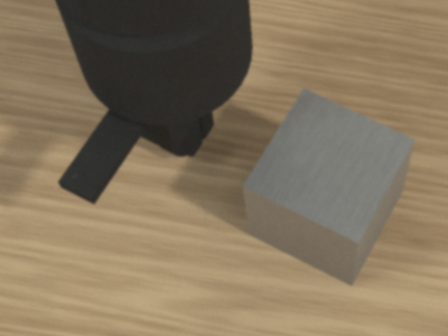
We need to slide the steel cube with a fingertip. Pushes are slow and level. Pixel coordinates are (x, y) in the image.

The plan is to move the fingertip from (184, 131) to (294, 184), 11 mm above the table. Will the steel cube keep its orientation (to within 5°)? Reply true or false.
true

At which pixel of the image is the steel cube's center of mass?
(328, 189)
